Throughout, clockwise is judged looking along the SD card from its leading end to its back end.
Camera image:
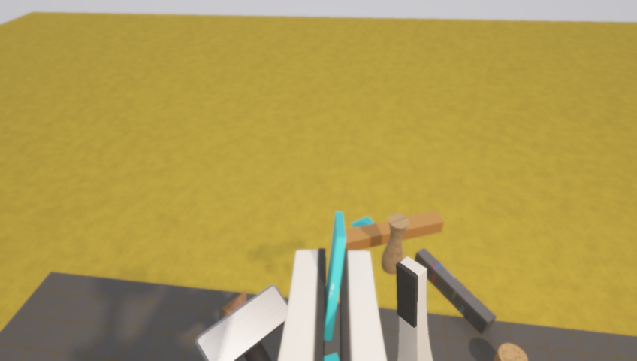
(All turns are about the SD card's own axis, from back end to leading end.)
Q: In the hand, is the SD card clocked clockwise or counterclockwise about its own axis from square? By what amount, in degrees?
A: Counterclockwise, 7°

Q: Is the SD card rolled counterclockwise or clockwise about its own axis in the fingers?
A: Counterclockwise
